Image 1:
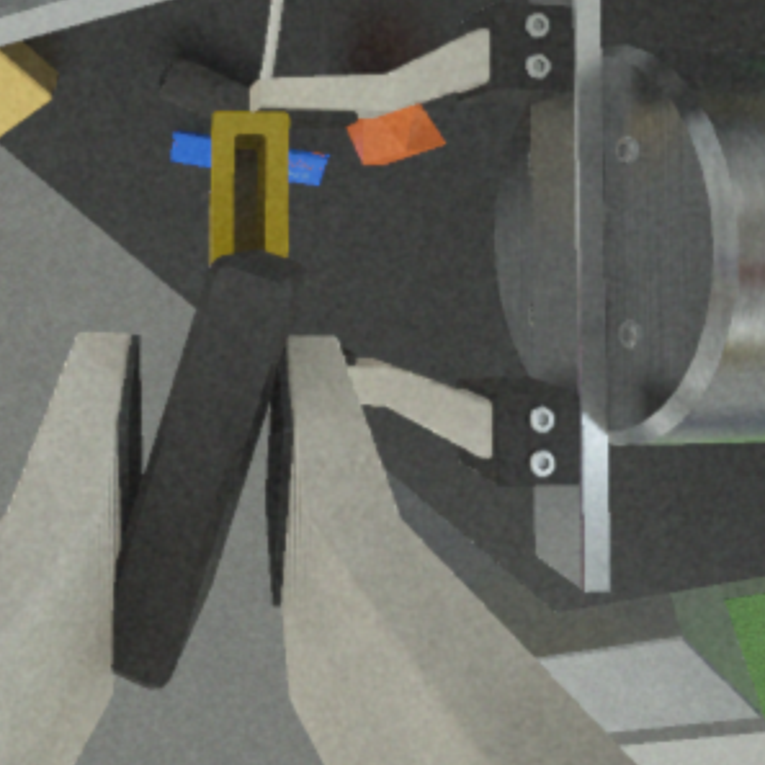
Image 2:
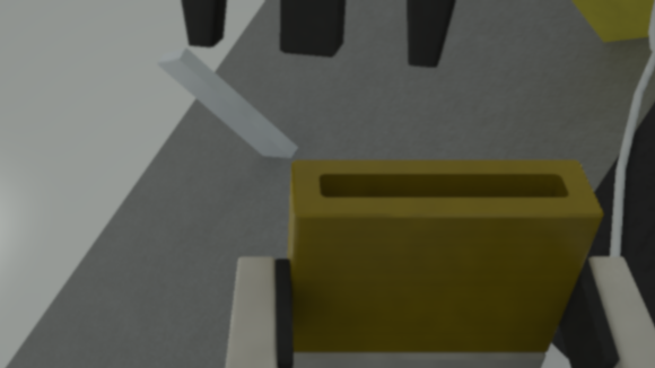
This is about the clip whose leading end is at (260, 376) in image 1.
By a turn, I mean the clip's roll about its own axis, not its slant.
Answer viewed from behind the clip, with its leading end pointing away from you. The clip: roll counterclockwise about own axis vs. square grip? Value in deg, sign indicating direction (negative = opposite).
-17

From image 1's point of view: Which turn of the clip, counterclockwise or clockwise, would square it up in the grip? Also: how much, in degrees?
counterclockwise, 17°
